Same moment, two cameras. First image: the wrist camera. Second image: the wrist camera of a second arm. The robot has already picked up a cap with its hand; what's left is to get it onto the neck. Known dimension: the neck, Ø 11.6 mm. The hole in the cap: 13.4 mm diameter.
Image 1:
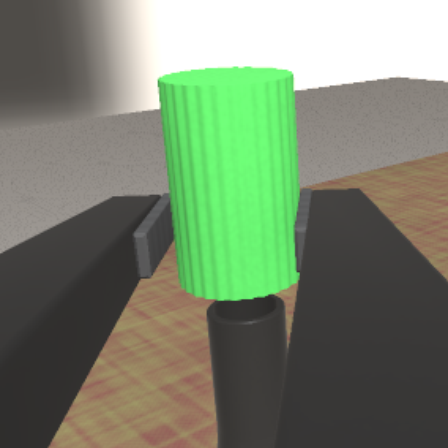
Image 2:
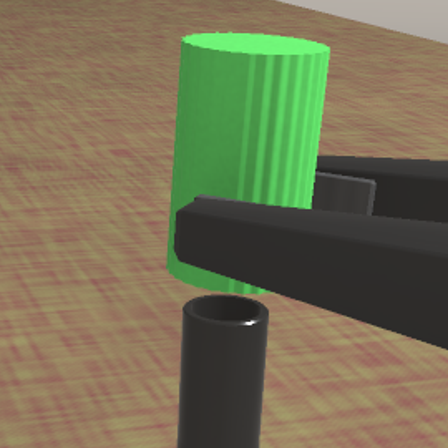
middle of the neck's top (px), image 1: (245,306)
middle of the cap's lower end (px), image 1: (242,274)
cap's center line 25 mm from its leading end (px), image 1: (228,104)
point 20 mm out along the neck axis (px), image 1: (235,175)
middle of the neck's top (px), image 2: (225,308)
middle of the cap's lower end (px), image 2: (234,270)
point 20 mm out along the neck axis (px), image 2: (234,159)
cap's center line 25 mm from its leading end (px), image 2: (252,76)
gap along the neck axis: 5.4 mm
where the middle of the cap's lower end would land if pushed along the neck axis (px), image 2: (231,309)
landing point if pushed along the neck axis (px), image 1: (245,308)
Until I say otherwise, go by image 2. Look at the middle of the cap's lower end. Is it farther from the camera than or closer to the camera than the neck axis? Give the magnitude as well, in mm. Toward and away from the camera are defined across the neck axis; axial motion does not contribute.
closer, 0.3 mm
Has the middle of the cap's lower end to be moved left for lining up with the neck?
yes
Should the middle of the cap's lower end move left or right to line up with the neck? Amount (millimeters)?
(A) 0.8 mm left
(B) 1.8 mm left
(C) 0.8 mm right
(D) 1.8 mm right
A
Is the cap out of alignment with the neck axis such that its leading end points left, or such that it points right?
left
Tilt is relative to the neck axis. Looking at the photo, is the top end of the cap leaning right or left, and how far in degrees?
Right, 2°
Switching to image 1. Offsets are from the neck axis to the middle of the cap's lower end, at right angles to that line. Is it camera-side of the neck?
Yes.
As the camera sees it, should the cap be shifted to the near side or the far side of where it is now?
the far side
